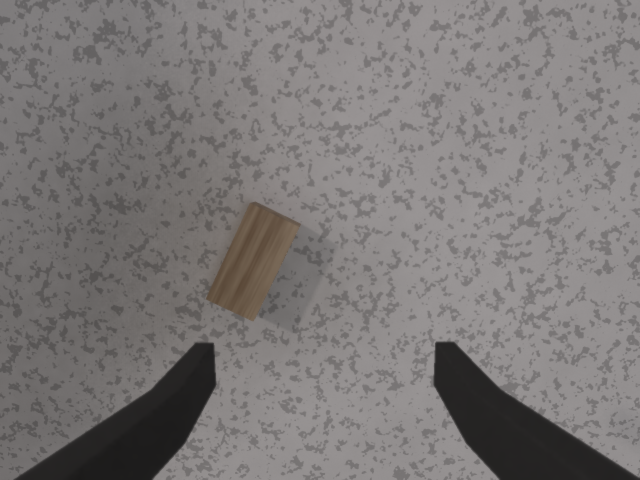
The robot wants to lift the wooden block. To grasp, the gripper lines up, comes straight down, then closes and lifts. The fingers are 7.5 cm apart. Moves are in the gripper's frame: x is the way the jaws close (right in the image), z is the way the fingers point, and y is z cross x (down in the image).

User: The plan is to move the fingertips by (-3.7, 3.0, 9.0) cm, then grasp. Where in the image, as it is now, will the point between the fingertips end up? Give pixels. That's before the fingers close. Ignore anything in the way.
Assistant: (262, 338)

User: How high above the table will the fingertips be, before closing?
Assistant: 0.4 cm

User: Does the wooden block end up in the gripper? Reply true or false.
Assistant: false
